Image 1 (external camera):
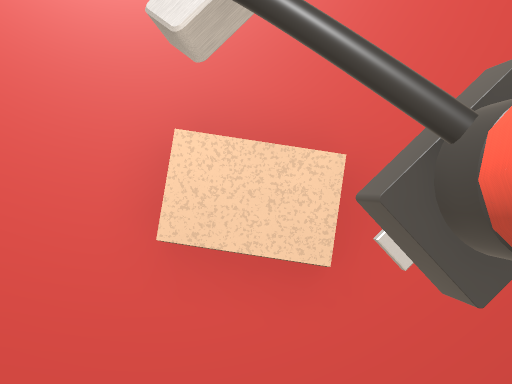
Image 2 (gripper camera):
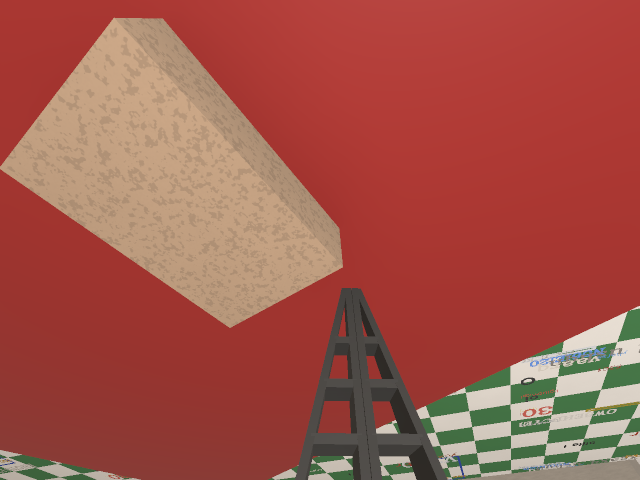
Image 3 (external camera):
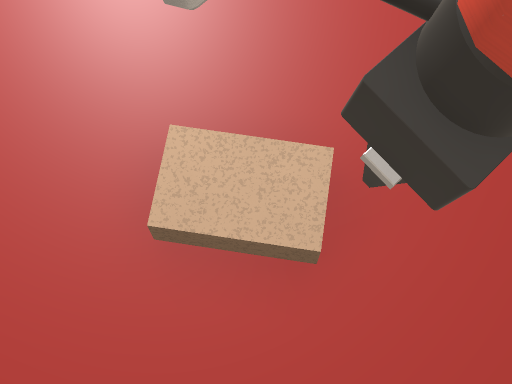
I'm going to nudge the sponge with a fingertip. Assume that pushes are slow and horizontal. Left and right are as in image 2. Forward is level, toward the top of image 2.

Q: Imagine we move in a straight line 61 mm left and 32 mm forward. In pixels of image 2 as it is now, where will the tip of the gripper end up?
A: (211, 239)

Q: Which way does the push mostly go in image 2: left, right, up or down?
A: left

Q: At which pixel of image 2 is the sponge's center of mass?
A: (203, 204)

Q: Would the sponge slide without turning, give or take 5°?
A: No
